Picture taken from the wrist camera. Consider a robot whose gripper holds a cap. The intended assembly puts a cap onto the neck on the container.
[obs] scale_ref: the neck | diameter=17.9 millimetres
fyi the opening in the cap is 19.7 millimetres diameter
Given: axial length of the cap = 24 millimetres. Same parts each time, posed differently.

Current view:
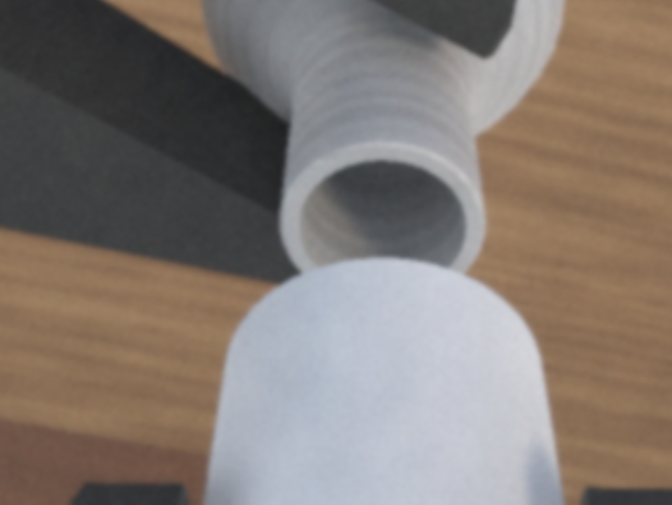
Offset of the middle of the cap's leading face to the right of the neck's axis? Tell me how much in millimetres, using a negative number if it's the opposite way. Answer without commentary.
0.0
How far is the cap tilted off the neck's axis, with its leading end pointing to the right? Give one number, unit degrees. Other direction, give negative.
0

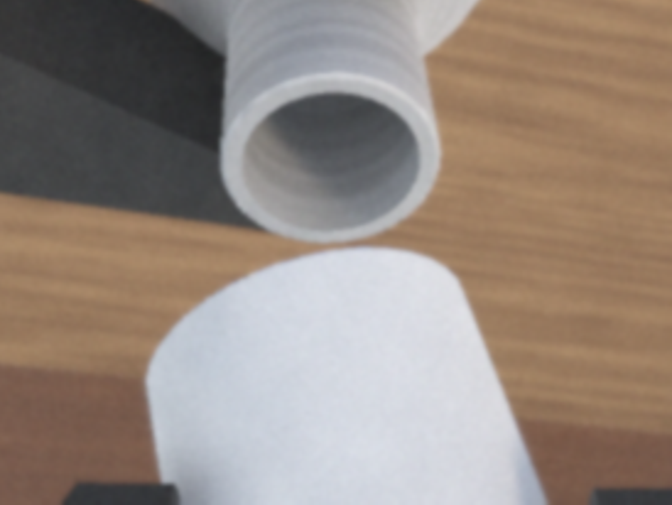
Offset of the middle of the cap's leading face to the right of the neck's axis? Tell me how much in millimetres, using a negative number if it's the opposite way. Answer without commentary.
-2.3
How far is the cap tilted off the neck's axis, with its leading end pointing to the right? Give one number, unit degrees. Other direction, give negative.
-12

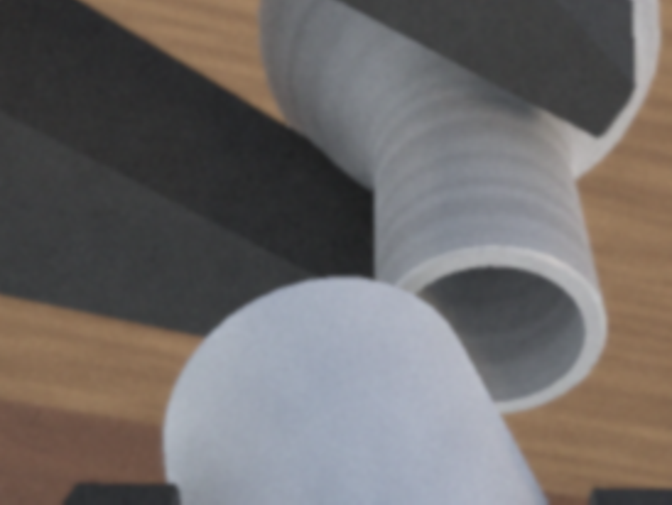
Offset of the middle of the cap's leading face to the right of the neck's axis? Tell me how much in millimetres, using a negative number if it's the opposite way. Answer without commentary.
-12.9
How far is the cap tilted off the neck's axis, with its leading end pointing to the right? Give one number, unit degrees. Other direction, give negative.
-15

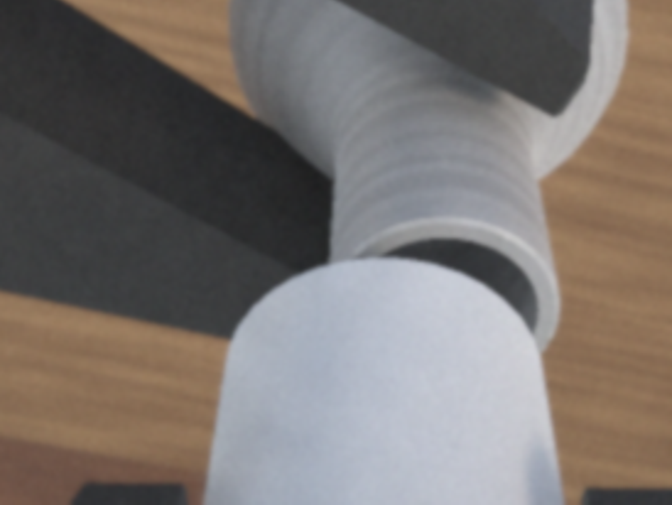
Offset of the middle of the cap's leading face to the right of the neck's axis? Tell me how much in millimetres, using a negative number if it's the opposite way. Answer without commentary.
-4.7
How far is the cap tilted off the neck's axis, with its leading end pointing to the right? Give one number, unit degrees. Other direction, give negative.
0

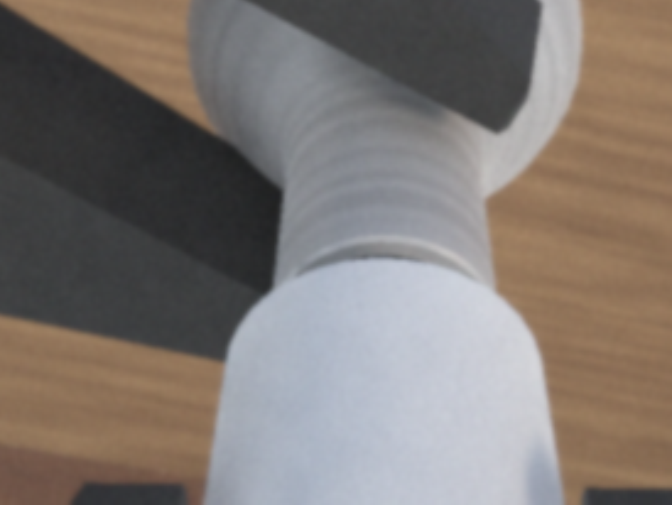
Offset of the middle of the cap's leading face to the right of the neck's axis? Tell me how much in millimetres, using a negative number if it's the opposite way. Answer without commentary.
-0.1
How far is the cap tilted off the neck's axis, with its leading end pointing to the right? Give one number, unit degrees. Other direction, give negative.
0

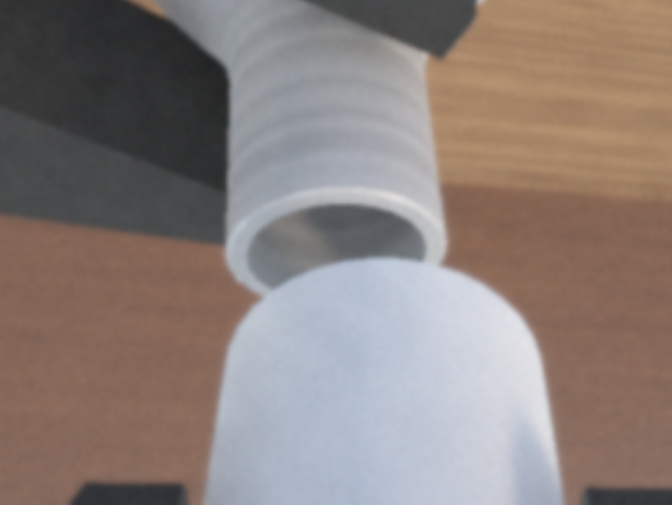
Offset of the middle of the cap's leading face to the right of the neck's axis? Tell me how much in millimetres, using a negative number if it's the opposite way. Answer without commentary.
+3.0
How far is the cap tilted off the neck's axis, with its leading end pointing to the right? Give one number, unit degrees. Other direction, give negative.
+4

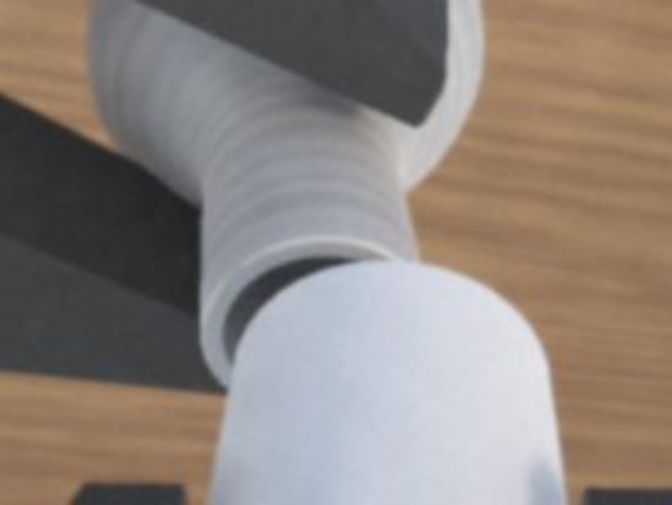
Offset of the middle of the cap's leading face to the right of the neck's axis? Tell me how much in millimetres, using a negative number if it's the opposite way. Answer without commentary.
+4.9
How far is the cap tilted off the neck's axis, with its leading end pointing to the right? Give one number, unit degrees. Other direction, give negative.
+9
